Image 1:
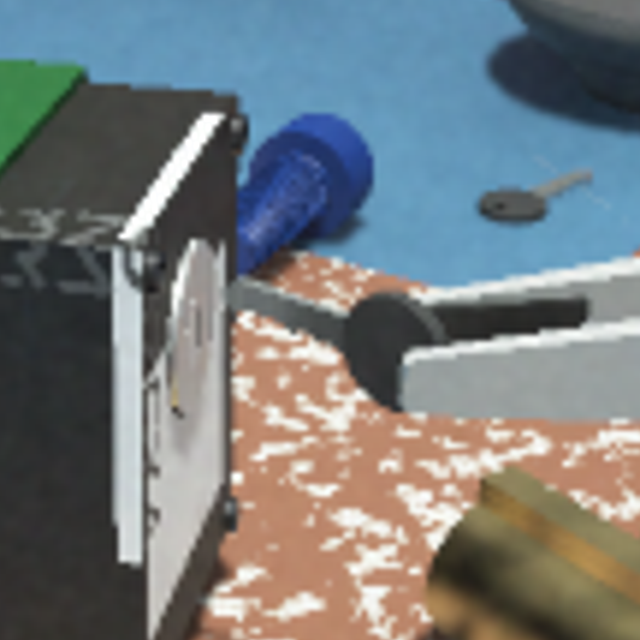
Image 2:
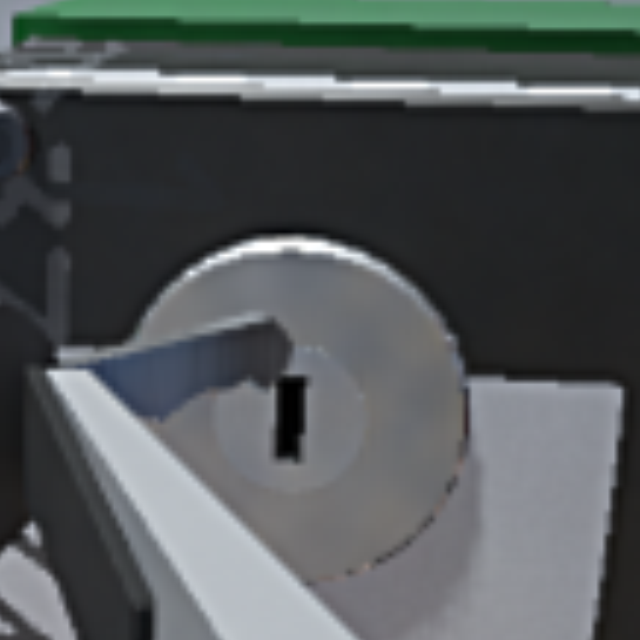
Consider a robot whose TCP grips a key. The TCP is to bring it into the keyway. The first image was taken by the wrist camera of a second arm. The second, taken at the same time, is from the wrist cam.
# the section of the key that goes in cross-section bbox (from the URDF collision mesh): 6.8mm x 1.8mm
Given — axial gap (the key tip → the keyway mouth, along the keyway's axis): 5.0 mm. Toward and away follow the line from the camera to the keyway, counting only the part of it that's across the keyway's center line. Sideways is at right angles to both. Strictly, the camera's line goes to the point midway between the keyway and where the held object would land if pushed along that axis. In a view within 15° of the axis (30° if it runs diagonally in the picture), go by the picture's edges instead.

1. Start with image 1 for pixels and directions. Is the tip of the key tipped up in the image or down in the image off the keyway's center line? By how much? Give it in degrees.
11 degrees up
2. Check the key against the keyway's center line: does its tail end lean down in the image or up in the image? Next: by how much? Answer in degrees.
11 degrees down
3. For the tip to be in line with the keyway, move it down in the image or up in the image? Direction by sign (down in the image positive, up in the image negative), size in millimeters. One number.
6.5
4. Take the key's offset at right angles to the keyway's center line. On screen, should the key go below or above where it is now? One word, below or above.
below
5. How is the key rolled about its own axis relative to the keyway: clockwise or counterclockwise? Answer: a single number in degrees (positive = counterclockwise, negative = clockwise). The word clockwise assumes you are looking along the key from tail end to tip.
0
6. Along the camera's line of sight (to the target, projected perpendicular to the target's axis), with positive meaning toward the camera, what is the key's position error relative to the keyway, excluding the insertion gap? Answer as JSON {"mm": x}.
{"mm": 3.4}
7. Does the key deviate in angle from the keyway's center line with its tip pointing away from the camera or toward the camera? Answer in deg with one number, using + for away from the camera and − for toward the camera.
28
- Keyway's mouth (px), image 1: (196, 329)
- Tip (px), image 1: (225, 292)
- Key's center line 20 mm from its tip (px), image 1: (319, 325)
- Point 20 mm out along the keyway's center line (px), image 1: (313, 341)
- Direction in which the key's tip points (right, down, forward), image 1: [-0.69, -0.33, 0.64]
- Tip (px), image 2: (283, 351)
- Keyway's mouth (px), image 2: (289, 419)
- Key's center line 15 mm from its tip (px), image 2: (157, 385)
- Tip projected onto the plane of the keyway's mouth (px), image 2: (292, 334)
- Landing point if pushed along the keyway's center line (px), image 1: (196, 289)
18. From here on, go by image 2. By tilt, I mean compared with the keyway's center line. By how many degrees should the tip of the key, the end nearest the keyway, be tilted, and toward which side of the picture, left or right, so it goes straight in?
28° to the left
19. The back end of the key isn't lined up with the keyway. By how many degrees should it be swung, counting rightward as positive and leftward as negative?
+28°
